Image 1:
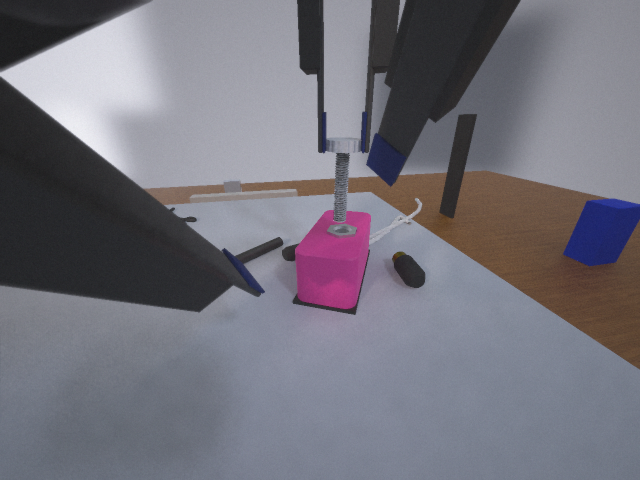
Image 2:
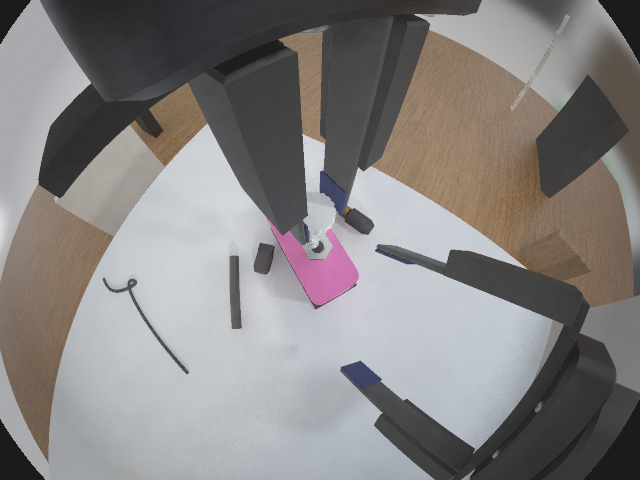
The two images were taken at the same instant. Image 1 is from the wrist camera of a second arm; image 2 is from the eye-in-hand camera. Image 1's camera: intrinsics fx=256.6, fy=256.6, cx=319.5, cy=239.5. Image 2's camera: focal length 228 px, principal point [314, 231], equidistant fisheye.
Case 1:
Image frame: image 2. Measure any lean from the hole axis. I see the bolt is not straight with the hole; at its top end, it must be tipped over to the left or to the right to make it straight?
It must be tipped to the left.
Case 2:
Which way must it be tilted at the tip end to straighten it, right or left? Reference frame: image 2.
right
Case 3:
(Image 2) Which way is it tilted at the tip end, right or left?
left
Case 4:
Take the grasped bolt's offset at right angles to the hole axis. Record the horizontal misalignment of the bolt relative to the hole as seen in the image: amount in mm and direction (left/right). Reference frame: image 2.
4.3 mm left
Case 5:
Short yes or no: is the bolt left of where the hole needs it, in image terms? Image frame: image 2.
Yes
